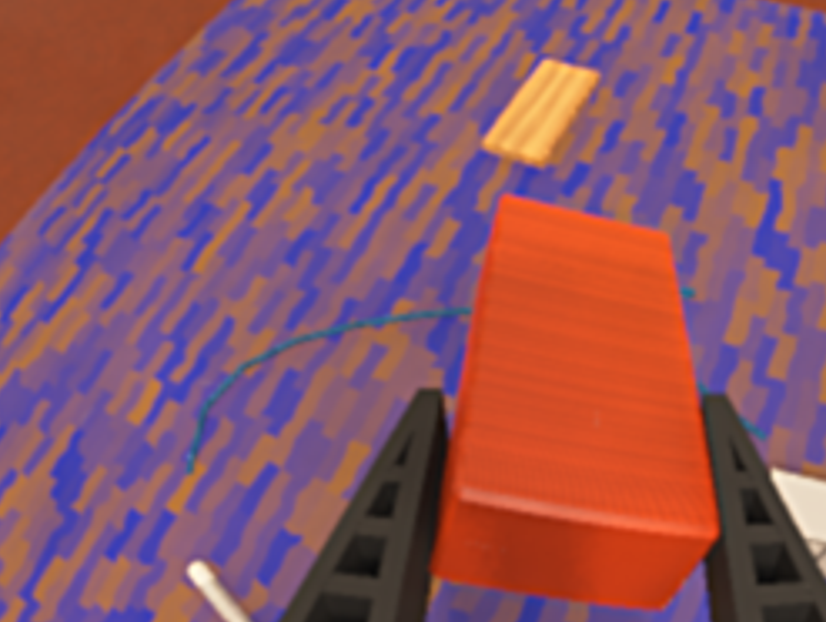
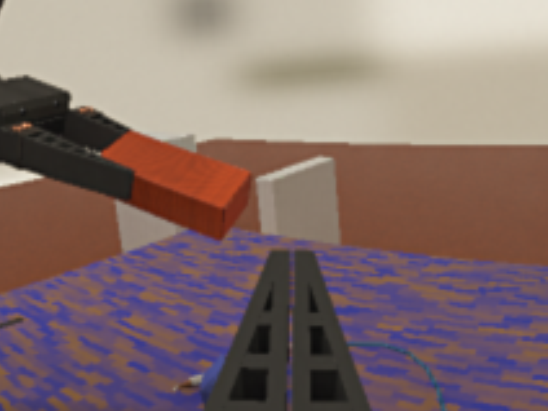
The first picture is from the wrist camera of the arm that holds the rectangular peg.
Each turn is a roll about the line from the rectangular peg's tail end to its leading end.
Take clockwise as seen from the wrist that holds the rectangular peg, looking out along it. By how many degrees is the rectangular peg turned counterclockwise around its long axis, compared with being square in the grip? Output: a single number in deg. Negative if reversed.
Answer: -15

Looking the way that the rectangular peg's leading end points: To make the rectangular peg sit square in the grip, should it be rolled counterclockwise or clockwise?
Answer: counterclockwise

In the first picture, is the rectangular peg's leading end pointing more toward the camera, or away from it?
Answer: away
